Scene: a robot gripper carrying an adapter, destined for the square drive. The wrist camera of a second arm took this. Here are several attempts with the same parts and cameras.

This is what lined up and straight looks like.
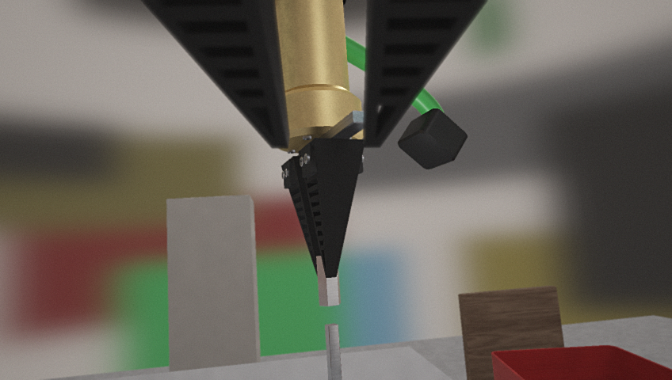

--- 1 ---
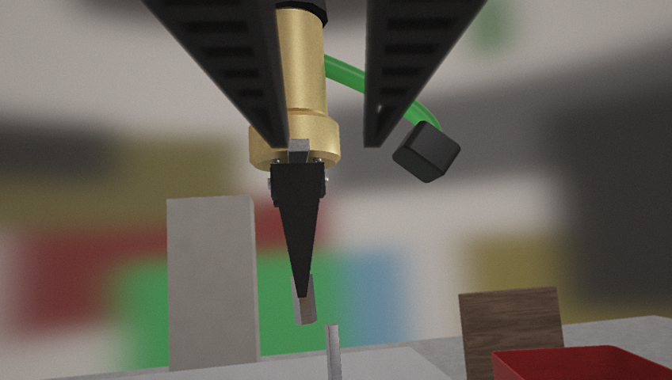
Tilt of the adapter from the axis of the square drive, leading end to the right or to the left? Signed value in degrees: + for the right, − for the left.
3
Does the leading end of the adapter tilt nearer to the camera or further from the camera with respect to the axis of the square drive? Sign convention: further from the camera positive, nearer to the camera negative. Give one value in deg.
3
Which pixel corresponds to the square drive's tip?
(331, 324)

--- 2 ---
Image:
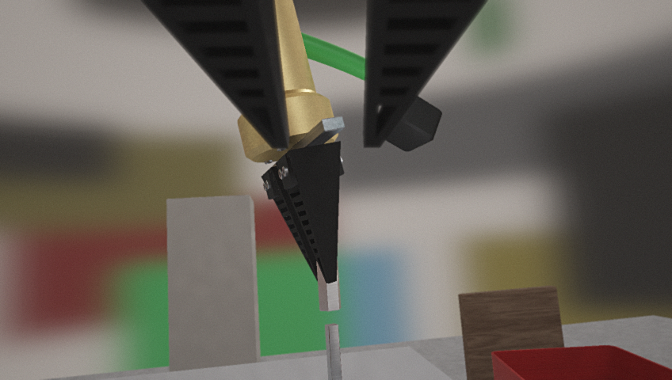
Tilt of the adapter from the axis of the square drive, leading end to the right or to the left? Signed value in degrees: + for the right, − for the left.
0
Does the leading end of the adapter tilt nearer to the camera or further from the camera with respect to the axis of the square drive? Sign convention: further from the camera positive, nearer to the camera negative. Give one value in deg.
0
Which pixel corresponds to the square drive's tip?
(331, 324)
